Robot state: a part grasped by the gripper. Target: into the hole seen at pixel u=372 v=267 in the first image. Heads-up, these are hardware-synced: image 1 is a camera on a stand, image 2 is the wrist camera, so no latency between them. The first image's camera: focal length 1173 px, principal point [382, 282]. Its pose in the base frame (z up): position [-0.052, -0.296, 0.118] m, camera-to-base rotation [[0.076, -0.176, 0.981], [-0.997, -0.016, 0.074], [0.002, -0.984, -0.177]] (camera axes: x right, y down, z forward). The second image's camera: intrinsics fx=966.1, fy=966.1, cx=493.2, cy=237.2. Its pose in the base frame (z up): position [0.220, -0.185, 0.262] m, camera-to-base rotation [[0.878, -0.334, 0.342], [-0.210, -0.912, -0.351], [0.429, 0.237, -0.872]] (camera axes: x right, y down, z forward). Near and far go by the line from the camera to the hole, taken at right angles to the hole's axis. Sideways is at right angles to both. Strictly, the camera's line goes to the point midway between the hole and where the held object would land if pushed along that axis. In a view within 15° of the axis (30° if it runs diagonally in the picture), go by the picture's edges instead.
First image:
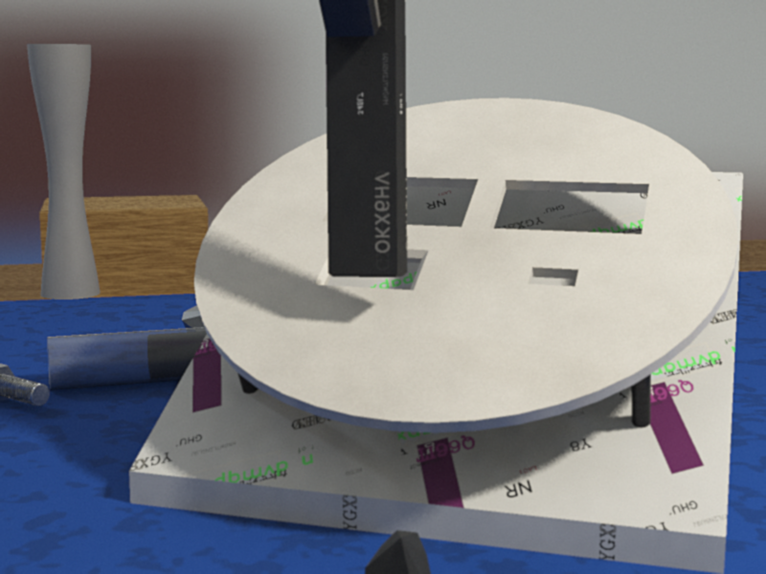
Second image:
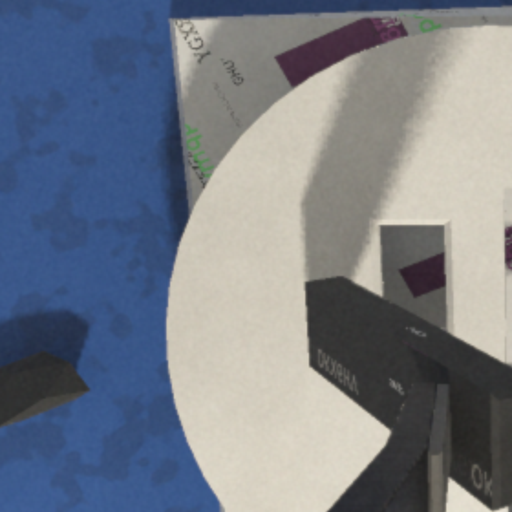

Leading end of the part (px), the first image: [367, 276]
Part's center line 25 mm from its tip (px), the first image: [367, 182]
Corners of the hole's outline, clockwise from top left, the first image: [337, 249], [421, 253], [408, 285], [322, 281]
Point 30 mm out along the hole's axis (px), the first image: [356, 178]
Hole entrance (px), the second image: [412, 280]
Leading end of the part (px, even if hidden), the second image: [324, 319]
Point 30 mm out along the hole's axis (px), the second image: [392, 327]
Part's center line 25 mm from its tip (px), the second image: [371, 351]
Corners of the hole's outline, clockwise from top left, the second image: [377, 226], [443, 226], [446, 332], [382, 332]
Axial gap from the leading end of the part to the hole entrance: 11.2 mm
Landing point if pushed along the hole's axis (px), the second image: [334, 302]
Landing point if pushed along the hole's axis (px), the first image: [373, 308]
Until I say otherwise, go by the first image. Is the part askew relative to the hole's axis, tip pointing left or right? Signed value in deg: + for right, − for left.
-9.6
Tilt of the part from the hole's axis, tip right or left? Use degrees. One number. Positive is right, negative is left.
-9.6
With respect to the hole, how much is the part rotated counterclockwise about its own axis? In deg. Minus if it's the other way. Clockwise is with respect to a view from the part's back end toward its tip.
-0.9
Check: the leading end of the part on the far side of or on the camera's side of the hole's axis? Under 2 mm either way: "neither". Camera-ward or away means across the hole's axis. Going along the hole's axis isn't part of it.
Camera's side
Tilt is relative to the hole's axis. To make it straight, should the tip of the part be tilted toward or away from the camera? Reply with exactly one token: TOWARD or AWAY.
AWAY
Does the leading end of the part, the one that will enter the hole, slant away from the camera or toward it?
toward
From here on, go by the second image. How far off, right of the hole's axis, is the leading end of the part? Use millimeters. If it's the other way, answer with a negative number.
-13.3
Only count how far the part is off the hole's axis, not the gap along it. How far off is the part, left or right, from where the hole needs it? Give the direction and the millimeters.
13.3 mm left
